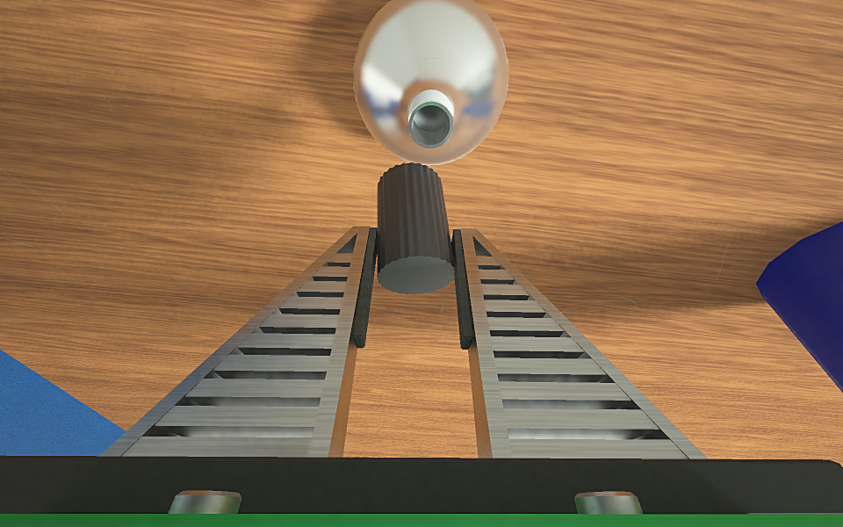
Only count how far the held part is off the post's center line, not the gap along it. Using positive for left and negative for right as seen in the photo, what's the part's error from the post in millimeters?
+5.0 mm
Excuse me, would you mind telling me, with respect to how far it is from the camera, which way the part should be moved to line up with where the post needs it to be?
Nearer the camera
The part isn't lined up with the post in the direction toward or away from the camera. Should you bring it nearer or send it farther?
Nearer
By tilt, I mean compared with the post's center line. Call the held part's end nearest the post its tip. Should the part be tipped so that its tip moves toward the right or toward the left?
Its tip should move toward the right.
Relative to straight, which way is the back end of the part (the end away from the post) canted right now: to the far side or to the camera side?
Far side
